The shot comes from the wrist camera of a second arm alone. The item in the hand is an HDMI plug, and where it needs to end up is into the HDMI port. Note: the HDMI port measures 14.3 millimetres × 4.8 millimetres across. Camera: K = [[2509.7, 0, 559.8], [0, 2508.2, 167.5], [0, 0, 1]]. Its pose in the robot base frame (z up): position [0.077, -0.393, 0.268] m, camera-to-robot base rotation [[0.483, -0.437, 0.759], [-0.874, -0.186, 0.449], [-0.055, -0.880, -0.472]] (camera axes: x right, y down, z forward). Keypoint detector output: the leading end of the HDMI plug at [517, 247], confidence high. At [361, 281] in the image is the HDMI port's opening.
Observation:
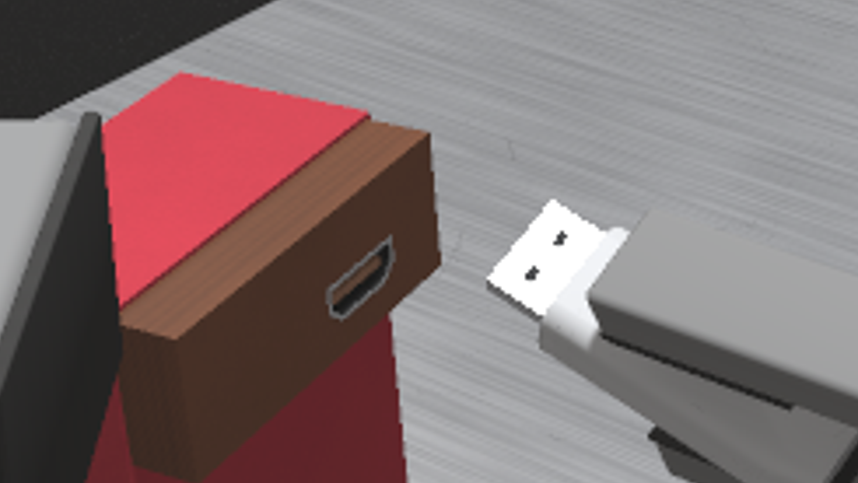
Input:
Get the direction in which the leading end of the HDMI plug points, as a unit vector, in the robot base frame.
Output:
[0.01, 0.92, 0.39]
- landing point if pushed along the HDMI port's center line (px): [354, 209]
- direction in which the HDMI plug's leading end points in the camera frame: [-0.82, -0.52, 0.24]
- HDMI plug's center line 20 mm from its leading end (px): [649, 332]
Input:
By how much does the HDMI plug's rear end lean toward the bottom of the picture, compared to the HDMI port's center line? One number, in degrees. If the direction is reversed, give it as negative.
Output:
+19.1
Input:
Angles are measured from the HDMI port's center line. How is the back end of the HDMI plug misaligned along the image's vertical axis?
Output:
Tilted down
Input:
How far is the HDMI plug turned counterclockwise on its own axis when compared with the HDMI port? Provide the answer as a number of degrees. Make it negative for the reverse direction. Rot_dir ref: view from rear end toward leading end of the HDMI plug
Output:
+23.4
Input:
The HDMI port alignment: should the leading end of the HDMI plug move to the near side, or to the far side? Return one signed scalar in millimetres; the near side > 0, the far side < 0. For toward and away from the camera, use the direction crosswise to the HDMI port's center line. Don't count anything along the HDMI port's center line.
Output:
-6.2
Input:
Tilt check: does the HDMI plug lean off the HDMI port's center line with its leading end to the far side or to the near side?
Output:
near side
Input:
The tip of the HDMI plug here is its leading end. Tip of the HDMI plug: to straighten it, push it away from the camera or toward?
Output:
Away
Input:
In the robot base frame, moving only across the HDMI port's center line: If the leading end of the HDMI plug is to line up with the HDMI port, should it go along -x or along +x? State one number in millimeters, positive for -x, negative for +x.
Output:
+0.1
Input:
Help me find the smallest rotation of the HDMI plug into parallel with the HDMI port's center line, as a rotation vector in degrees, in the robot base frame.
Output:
[-23, 0, 1]
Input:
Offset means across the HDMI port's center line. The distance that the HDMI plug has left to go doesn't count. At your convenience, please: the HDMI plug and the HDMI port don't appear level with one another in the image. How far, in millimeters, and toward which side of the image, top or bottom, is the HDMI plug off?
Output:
Toward the top, 9.0 mm
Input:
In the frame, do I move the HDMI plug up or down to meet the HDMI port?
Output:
down
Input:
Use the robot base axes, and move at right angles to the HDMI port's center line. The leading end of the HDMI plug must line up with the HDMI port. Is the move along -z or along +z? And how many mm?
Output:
-z, 10.9 mm
